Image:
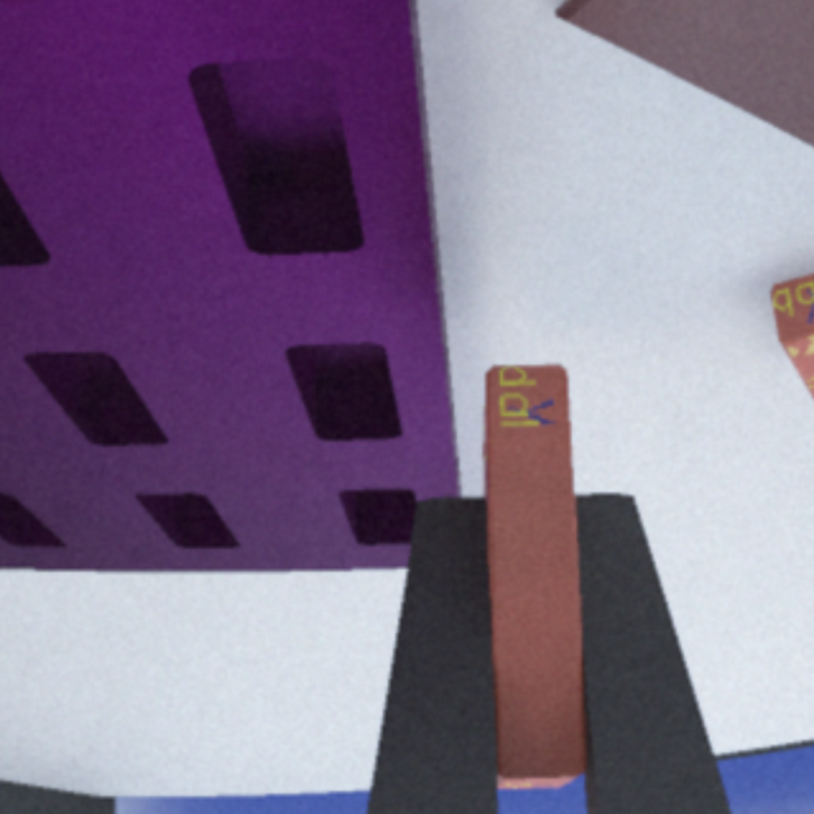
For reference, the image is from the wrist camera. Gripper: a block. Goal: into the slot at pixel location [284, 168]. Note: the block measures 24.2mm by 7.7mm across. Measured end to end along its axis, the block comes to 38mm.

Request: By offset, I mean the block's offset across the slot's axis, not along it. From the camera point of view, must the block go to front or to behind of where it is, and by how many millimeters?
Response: To front, 35.5 mm

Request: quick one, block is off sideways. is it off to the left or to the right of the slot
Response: to the right

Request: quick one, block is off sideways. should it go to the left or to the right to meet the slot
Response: to the left

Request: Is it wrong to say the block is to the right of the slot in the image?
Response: No

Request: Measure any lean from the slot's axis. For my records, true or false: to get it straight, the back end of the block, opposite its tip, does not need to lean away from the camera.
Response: True
